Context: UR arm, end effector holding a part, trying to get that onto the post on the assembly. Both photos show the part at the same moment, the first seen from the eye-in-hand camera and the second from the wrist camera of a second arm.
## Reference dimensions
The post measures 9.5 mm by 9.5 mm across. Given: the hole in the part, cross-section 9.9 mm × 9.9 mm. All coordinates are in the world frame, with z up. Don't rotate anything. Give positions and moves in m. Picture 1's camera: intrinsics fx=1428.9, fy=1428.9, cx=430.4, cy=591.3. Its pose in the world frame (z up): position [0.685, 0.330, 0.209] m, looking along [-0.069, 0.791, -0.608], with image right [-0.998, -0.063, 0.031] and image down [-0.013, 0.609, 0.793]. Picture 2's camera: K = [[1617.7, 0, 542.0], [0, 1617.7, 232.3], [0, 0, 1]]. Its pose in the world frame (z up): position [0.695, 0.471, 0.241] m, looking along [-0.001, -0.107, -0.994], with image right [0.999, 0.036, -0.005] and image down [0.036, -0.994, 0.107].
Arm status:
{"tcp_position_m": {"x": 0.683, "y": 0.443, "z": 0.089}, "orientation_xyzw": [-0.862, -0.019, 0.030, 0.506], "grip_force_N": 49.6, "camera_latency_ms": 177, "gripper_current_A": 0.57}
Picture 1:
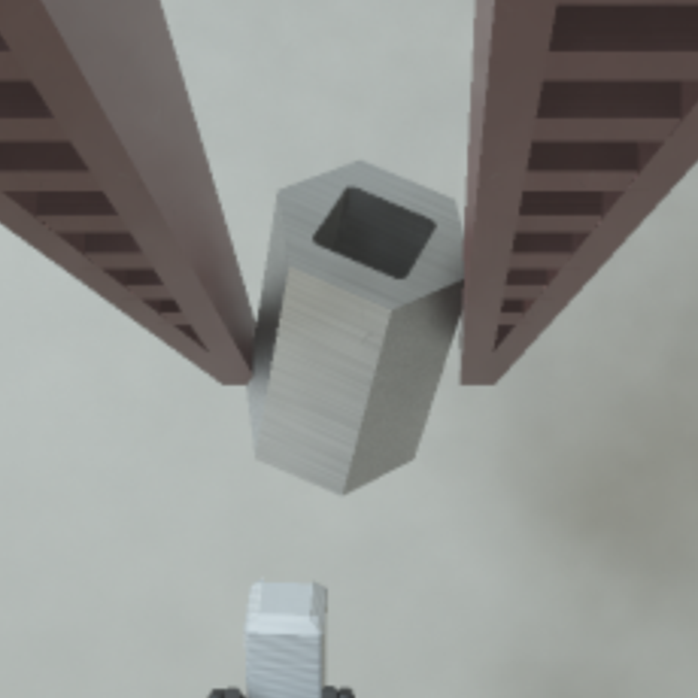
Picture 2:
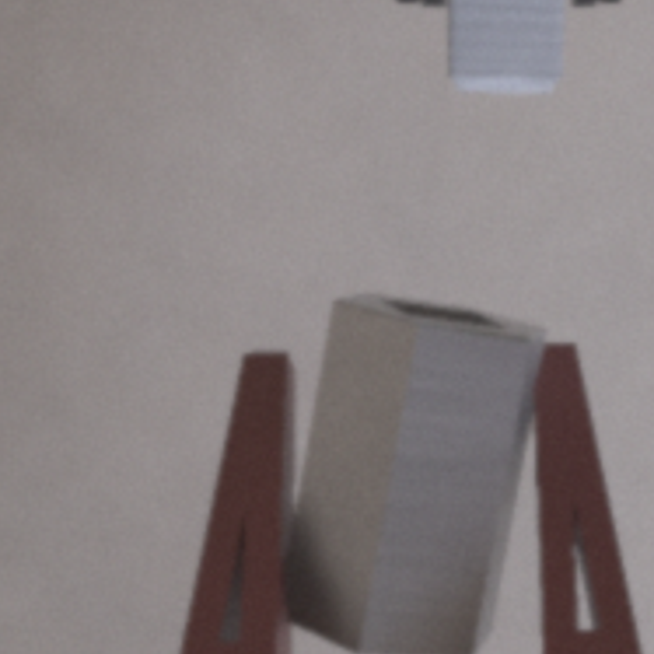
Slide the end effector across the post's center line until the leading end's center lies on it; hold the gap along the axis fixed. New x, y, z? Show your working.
Now at {"x": 0.683, "y": 0.443, "z": 0.089}
Move by {"x": 0.005, "y": -0.001, "z": 0.003}
x: 0.683 + 0.005 = 0.688
y: 0.443 - 0.001 = 0.442
z: 0.089 + 0.003 = 0.092
Final answer: {"x": 0.688, "y": 0.442, "z": 0.092}
